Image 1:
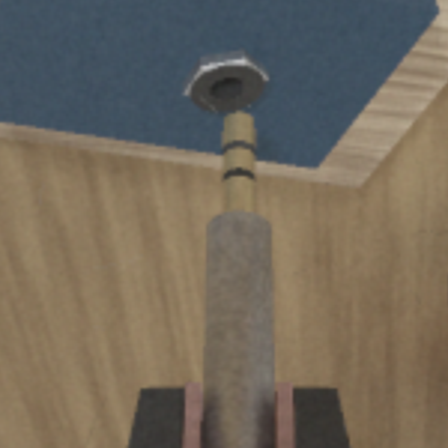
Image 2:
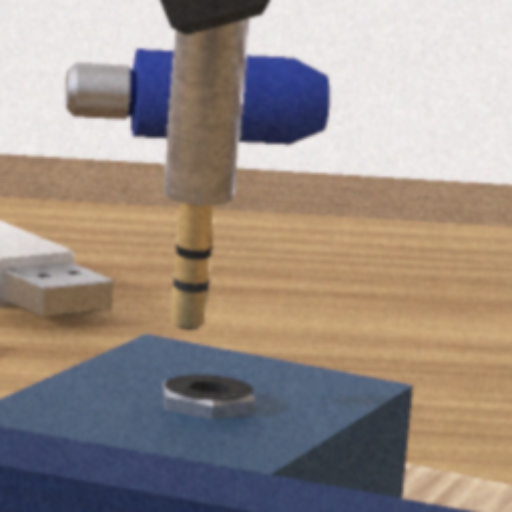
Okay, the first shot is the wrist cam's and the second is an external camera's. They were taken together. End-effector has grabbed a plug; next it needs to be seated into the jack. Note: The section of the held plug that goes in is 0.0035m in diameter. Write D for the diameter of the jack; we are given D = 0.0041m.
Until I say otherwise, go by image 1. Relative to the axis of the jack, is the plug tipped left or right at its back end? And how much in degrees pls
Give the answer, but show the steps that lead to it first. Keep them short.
Leading end at [238, 117]
30 mm back along its center line: [238, 377]
If it were straight, that would be at [288, 371]
The difference has a component of 49.8 px left
At about 10.42 px/mm, that's 49.8 / 10.42 = 4.8 mm
Its back end leans asin(4.8 / 30) = 9° that way, so its leading end points right
=> left, 9°

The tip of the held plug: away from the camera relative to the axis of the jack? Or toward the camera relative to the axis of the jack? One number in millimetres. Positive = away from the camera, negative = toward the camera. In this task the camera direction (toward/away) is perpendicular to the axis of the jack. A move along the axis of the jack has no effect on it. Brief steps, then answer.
Image 1: leading end at [238, 117], jack at [227, 88]
Image 2: leading end at [187, 324], jack at [209, 387]
Let g be the gap along the axis, d the offset away from image 1's camera, and s the offset to the right in image 1
s ≈ 0.7 mm
In image 1 it looks 3.4 mm out along the axis: 0.8 g + 0.6 d = 3.4
In image 2 it looks -2.5 mm across the axis (right is positive): 0.99 d - 0.13 s = -2.5
Solving: g = 6.1 mm, d = -2.4 mm
=> -2.4
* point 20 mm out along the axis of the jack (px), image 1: [256, 239]
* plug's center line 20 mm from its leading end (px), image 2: [203, 134]
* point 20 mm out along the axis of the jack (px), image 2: [223, 190]
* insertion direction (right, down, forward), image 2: [-0.08, 0.97, 0.25]
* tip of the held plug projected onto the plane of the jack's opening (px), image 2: [183, 384]
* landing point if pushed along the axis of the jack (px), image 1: [230, 74]

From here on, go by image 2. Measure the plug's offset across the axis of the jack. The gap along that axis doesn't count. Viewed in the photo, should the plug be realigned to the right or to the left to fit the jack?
Right

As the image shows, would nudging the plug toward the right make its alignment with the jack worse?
No

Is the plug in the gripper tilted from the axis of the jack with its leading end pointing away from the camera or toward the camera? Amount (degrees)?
away, 9°

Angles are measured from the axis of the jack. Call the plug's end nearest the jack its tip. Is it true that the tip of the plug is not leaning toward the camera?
Yes
